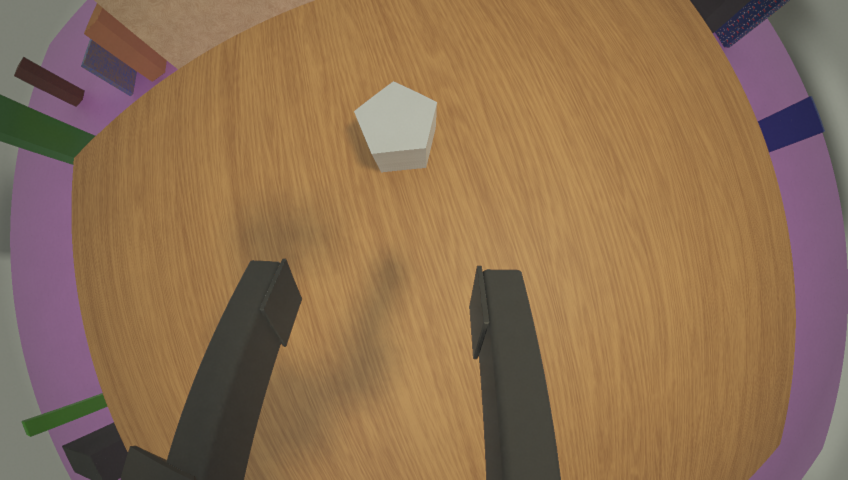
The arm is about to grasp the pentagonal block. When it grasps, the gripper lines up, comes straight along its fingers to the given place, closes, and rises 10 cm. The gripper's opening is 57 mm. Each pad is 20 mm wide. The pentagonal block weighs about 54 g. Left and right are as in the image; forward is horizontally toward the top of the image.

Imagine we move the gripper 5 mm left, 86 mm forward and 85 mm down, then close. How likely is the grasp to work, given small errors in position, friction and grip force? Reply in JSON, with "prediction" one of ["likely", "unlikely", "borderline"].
{"prediction": "likely"}

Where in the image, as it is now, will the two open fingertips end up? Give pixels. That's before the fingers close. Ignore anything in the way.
(351, 134) and (442, 134)
